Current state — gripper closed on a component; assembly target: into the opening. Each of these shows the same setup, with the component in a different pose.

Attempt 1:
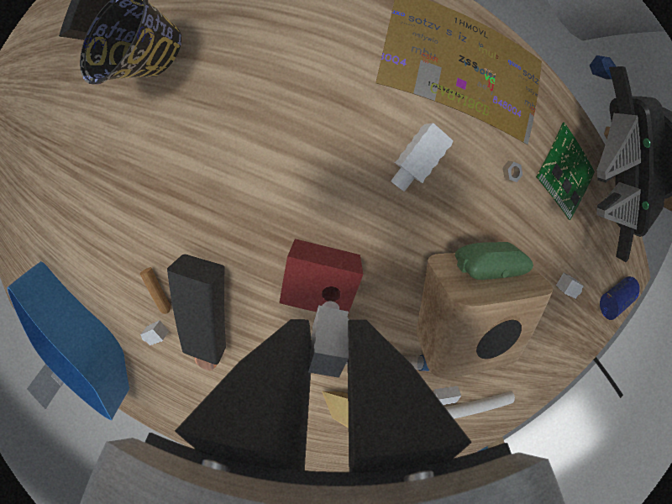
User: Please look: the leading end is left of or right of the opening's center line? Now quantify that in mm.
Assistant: 0.0 mm
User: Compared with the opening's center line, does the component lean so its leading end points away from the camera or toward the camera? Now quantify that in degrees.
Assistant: 0.0°
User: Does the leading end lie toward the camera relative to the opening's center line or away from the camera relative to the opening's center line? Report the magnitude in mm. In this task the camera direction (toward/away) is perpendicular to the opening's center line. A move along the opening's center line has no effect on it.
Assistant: 0.0 mm
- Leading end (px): (330, 307)
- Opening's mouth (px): (331, 294)
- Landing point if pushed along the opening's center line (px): (331, 294)
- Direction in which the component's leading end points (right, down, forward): [0.01, -0.44, 0.90]

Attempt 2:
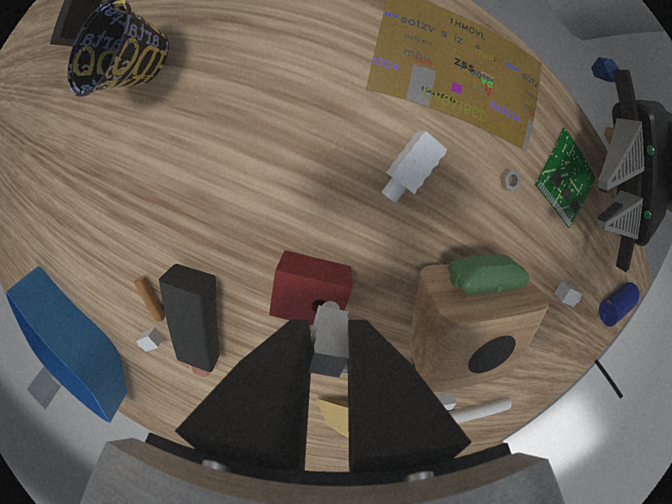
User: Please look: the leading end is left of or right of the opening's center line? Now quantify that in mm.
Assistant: Right, 4.3 mm
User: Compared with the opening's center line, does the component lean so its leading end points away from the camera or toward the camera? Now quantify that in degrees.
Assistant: 0.0°
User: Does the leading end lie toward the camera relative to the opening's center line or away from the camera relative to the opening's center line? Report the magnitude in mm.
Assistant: Toward, 4.5 mm
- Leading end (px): (330, 307)
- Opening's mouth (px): (320, 307)
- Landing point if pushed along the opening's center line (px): (330, 300)
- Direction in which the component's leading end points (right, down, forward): [0.01, -0.44, 0.90]

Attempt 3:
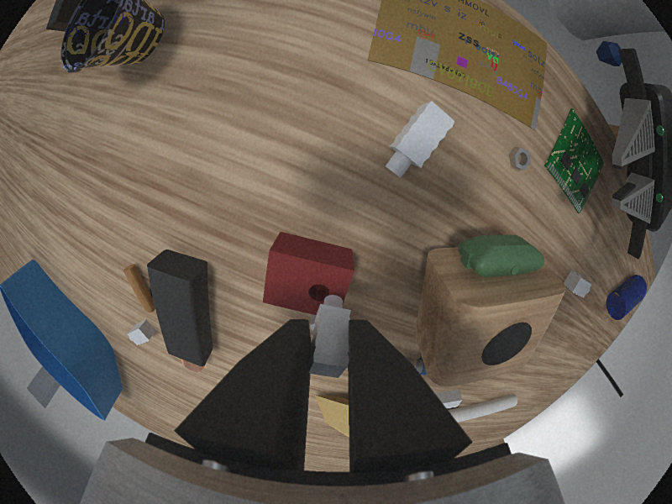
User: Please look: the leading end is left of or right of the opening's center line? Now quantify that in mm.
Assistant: Right, 6.1 mm
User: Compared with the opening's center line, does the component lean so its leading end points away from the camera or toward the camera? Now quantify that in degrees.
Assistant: Toward, 14.5°
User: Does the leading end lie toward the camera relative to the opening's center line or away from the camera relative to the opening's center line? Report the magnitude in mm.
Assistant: Away, 2.4 mm
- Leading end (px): (333, 300)
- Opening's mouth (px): (319, 293)
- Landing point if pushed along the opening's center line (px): (333, 298)
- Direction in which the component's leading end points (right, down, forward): [0.06, -0.65, 0.76]
